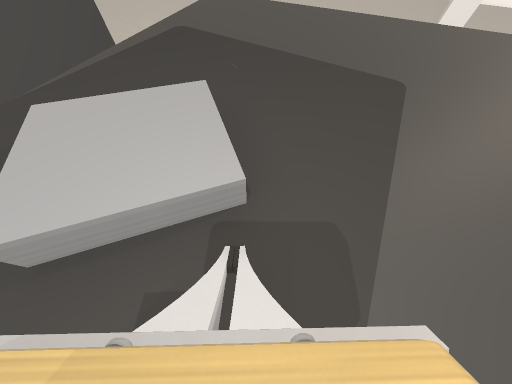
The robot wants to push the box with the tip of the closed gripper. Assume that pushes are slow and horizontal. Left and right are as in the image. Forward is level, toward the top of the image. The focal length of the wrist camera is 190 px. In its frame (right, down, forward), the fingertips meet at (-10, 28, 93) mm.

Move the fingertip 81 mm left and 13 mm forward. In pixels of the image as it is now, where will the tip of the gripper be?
(79, 221)

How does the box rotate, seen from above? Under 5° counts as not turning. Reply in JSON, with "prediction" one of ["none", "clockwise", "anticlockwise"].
{"prediction": "clockwise"}
